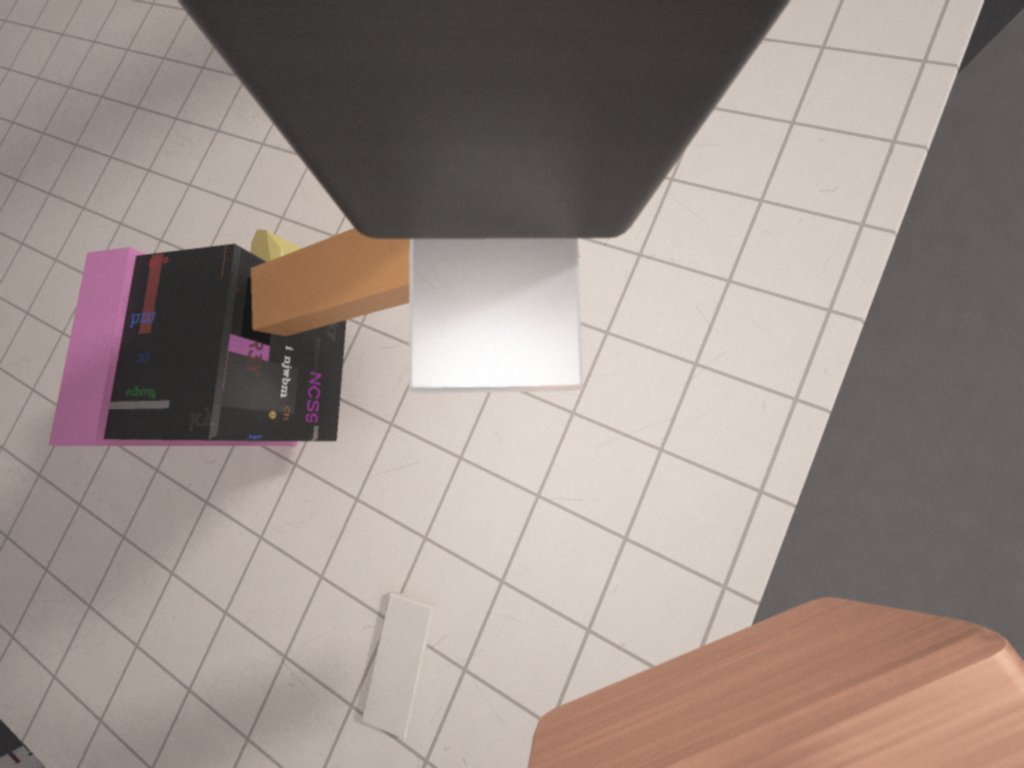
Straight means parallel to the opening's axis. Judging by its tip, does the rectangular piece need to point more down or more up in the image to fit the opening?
up
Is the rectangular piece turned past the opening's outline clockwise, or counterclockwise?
counterclockwise
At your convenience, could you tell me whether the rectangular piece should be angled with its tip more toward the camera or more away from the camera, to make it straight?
Toward
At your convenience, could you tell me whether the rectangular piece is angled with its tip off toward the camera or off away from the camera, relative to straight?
Away
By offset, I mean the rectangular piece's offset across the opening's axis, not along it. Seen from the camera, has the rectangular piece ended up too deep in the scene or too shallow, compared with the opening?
Too shallow
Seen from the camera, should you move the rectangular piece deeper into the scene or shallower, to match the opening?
Deeper
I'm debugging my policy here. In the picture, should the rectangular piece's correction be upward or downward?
Downward
